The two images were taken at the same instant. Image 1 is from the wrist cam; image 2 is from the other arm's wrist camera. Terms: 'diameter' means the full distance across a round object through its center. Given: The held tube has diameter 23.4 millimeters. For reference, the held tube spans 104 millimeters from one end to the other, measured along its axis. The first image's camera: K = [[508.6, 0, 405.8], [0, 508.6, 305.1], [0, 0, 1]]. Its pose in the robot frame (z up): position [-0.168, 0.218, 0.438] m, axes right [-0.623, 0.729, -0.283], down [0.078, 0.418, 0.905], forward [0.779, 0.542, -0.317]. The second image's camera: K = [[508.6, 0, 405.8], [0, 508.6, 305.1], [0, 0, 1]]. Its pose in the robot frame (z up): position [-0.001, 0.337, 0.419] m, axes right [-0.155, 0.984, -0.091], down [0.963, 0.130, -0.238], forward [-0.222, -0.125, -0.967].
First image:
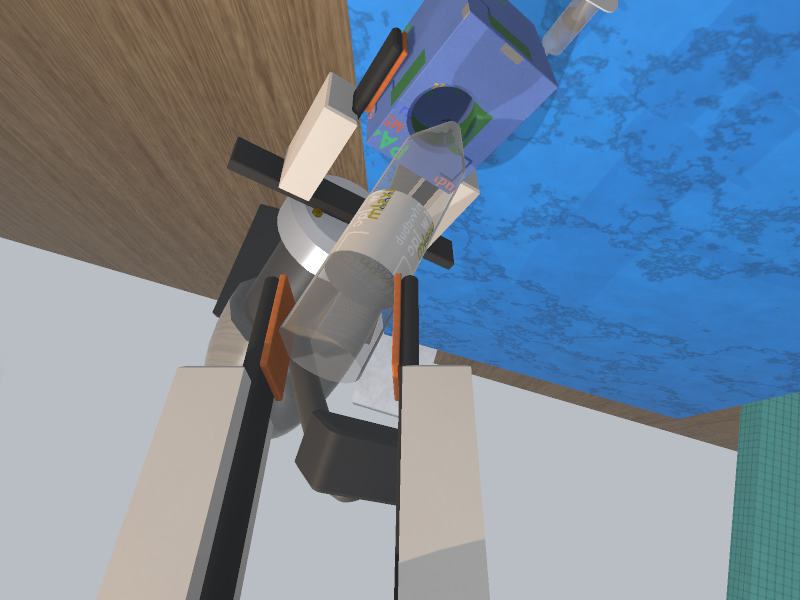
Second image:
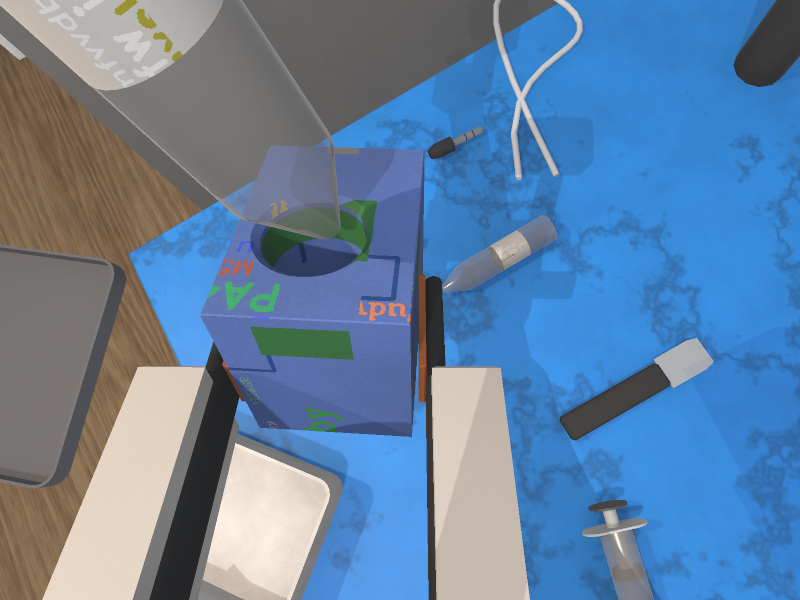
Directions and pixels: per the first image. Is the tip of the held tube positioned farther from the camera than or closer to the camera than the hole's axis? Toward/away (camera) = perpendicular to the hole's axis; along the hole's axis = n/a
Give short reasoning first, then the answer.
The first image: tip at [452, 128], hole at [444, 120]
The second image: tip at [328, 228], hole at [312, 231]
Let g be the gap along the axis, d the offset away from the first image's camera, and s the offset to the right in the first image
s ≈ 2.6 mm
In the first image it looks 3.0 mm out along the axis: 0.53 g + 0.85 d - 0.01 s = 3.0
In the second image it looks 0.1 mm out along the axis: 0.75 g - 0.58 d + 0.31 s = 0.1
Solving: g = 1.2 mm, d = 2.8 mm
Answer: farther
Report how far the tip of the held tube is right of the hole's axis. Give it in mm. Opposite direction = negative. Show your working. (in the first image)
Tip at [452, 128], hole at [444, 120]
Gap along the axis ≈ 1.2 mm
Pushed straight in, it lands at [452, 126]
Its miss has a component of 7.1 px right
Scale that way ≈ 2.78 px/mm
Offset = 7.1 / 2.78 = 2.6 mm
Answer: 2.6
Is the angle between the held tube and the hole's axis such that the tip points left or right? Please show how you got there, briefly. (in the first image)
Tip at [452, 128]
50 mm back along its center line: [400, 217]
If it were straight, that would be at [464, 221]
The difference has a component of 63.3 px left
At about 3.28 px/mm, that's 63.3 / 3.28 = 19.3 mm
Its tail end leans asin(19.3 / 50) = 23° that way, so its tip points right
Answer: right
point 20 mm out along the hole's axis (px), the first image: [448, 153]
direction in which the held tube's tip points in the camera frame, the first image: [0.37, -0.74, 0.56]
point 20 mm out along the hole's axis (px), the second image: [296, 154]
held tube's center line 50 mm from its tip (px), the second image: [161, 34]
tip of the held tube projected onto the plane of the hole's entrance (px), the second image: [329, 232]
